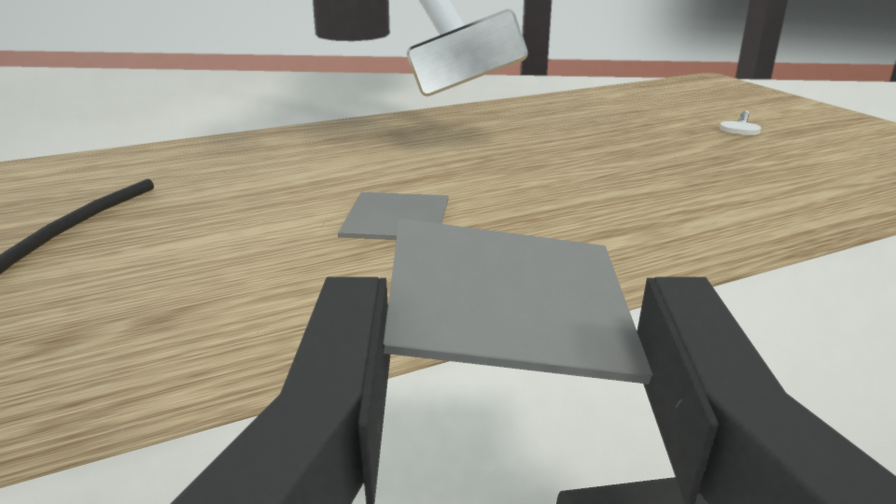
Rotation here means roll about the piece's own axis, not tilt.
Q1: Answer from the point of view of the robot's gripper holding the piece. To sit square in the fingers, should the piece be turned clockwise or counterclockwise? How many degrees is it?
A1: 9° counterclockwise
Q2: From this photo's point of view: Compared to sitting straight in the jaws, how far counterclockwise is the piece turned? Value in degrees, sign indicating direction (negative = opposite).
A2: -9
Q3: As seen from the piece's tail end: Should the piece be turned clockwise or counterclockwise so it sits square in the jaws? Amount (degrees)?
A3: 9° counterclockwise
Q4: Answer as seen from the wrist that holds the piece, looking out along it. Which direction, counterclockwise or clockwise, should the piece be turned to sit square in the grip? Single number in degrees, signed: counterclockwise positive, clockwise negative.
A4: 9
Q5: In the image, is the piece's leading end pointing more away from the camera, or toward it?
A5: away
